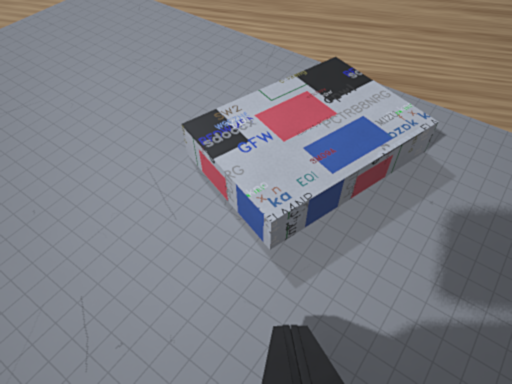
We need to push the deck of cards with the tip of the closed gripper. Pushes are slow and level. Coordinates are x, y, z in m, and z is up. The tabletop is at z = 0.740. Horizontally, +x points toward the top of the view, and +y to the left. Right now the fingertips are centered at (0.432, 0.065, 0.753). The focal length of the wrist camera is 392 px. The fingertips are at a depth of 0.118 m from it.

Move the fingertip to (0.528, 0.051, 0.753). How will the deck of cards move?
It slides, and turns clockwise by about 20° (seen from above).

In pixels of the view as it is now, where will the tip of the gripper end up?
(308, 125)

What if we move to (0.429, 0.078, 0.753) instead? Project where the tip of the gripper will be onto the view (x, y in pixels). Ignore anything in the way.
(247, 343)

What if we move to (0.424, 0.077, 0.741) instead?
(251, 372)

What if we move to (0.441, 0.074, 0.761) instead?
(258, 295)
